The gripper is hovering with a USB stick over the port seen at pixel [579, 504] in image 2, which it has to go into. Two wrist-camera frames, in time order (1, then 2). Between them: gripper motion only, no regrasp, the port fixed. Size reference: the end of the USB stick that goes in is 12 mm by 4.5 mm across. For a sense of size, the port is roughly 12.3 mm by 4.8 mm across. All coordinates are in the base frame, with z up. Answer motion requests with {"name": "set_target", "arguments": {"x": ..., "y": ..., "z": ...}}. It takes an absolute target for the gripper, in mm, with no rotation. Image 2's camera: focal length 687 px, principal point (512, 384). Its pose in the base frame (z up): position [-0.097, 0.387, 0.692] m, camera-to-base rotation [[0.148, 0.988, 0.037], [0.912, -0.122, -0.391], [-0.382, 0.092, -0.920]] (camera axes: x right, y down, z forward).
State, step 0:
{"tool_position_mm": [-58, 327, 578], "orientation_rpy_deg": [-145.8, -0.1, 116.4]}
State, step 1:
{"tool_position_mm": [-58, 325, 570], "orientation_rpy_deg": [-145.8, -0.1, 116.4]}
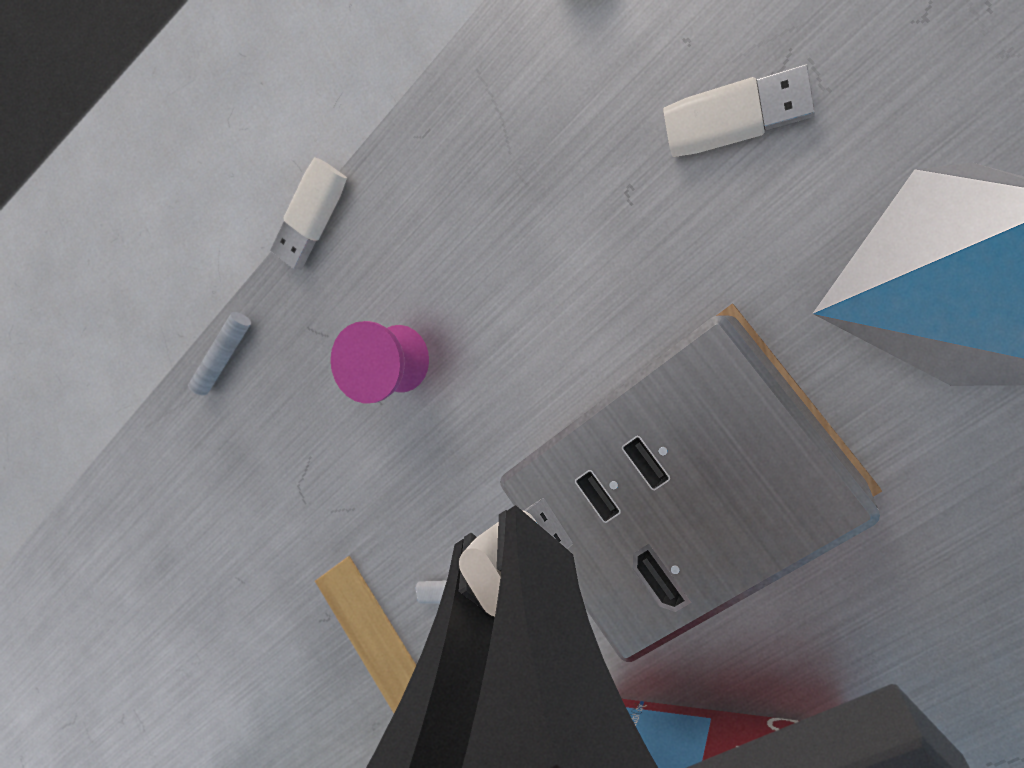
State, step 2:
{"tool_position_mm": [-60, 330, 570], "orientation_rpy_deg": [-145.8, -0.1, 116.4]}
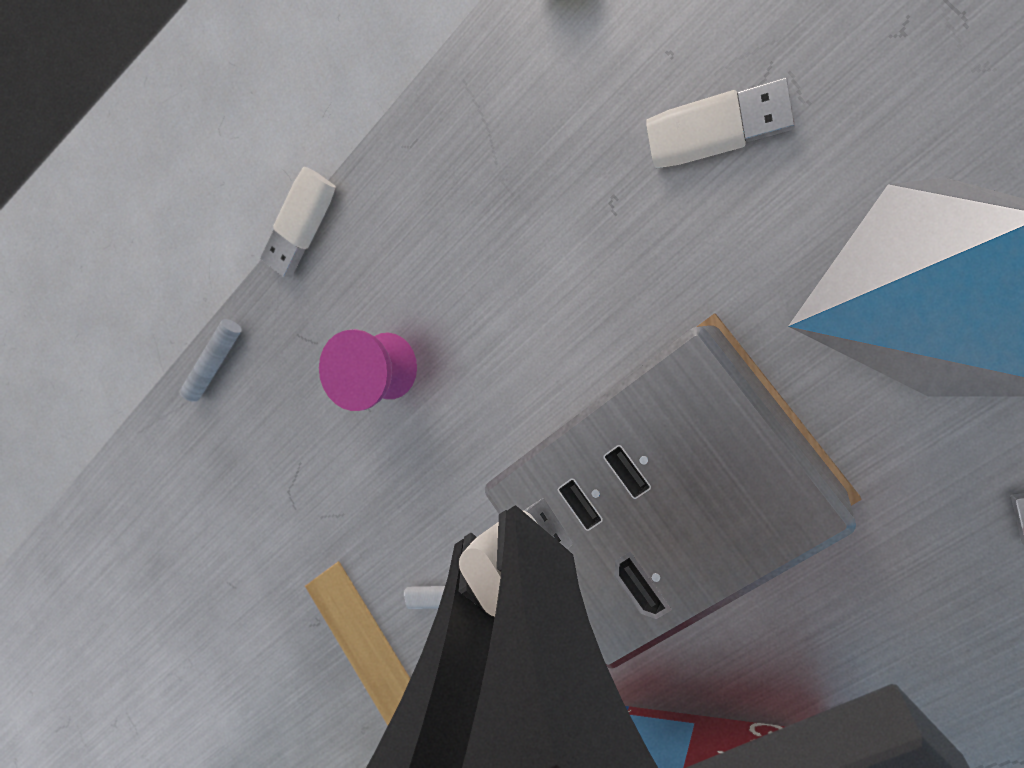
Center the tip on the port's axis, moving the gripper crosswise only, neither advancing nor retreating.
{"name": "set_target", "arguments": {"x": -59, "y": 330, "z": 570}}
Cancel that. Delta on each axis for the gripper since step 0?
[-2, 3, -8]
